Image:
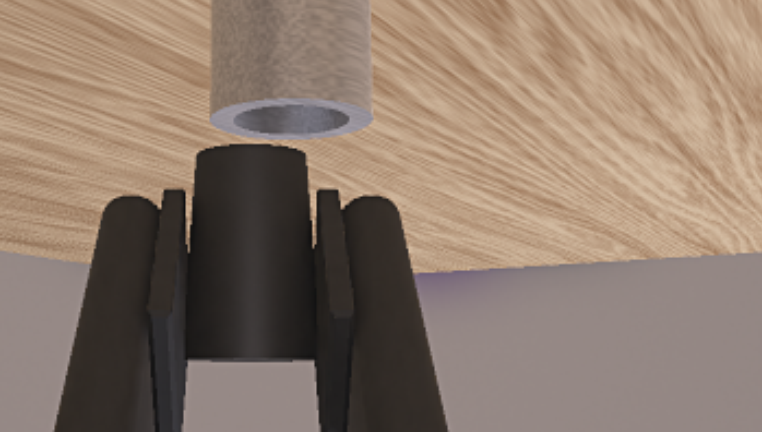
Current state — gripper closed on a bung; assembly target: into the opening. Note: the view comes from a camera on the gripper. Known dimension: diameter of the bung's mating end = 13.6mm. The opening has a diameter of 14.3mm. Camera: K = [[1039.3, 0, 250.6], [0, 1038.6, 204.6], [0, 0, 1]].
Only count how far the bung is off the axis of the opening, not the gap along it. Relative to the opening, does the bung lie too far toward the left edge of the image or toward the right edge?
It lies too far toward the left edge.
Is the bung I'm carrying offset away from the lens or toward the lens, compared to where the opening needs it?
It's offset toward the lens.
